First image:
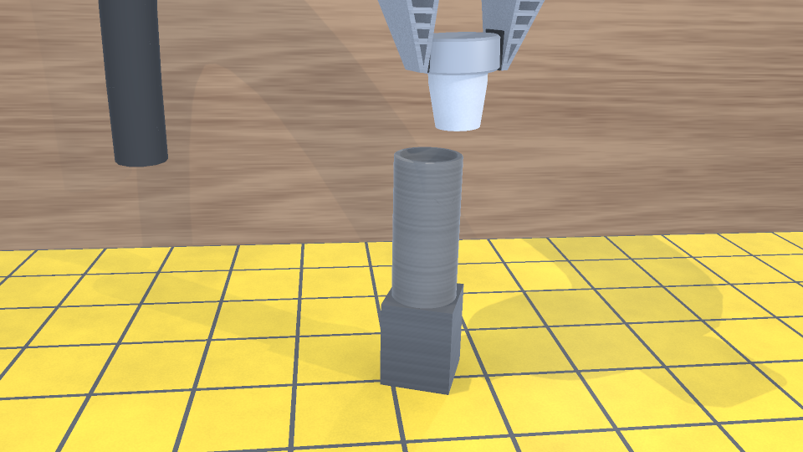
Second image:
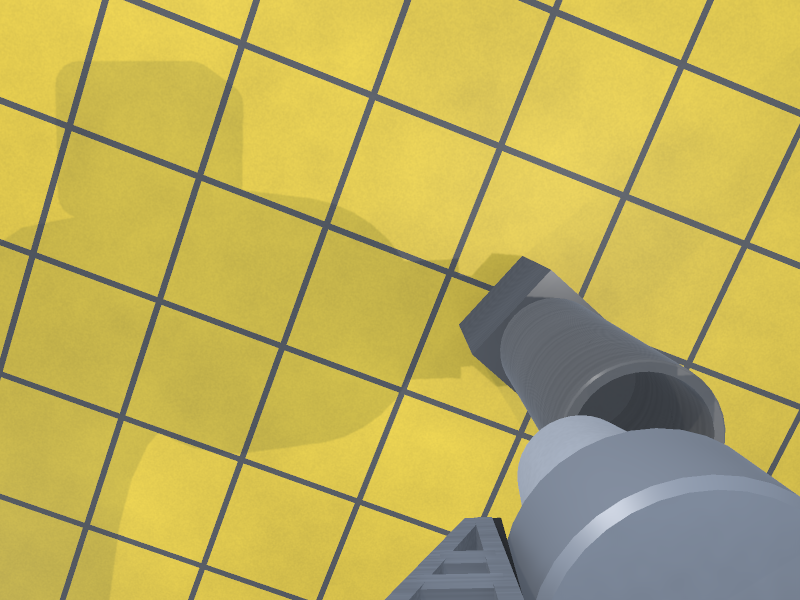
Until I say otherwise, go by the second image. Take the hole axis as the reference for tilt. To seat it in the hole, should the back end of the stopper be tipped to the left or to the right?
left

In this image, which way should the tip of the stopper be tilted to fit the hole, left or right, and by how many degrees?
Right, 3 degrees

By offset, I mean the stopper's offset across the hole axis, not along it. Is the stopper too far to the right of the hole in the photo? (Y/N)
N

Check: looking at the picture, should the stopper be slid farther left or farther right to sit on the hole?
Farther right

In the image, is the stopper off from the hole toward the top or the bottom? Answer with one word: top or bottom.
bottom
